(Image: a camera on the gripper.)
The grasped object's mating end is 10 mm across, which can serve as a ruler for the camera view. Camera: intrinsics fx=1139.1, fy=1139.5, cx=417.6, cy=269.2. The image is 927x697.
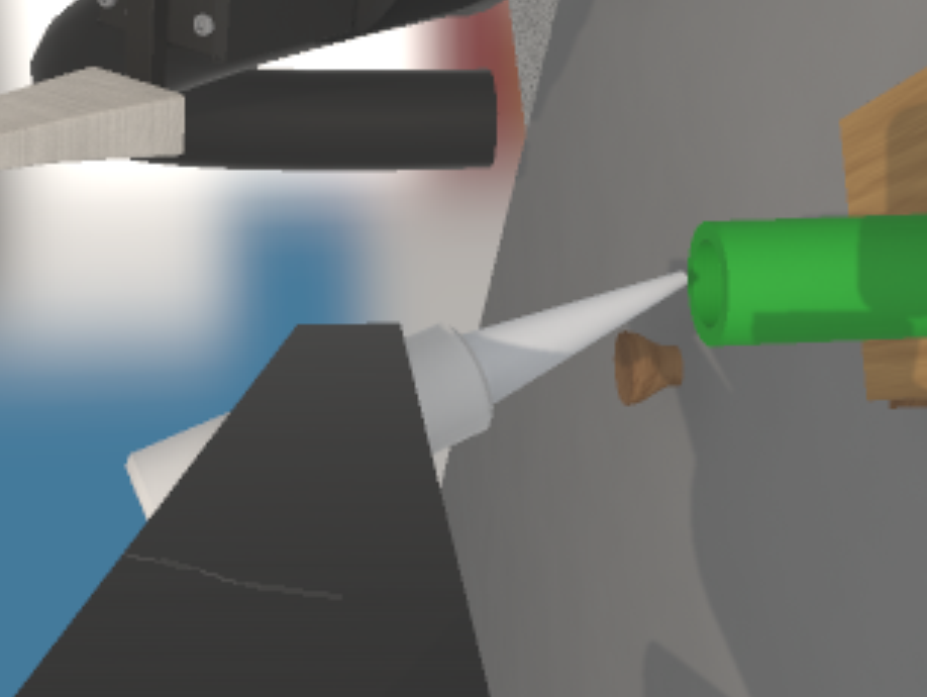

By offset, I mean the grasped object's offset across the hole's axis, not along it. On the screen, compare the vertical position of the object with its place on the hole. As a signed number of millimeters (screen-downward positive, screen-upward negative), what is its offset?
-1.0 mm

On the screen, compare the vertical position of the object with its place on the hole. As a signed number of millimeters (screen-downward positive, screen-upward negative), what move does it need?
+1.0 mm

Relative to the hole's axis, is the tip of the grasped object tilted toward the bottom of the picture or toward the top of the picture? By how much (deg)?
19° up

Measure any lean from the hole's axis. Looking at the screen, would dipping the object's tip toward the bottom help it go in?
Yes

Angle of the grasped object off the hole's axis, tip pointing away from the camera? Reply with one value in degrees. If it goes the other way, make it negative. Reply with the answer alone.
14

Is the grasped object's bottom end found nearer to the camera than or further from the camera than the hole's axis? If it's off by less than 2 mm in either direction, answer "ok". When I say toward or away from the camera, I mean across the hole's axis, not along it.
ok

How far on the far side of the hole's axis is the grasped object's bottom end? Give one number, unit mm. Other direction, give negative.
0.3
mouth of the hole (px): (707, 284)
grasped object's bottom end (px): (683, 277)
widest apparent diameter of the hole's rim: 88 px
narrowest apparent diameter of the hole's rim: 29 px
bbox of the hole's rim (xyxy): [693, 239, 722, 328]
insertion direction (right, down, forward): [1.00, -0.04, 0.08]
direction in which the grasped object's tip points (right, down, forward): [0.88, -0.36, 0.30]
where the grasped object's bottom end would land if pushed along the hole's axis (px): (706, 277)
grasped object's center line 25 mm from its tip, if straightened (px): (501, 284)
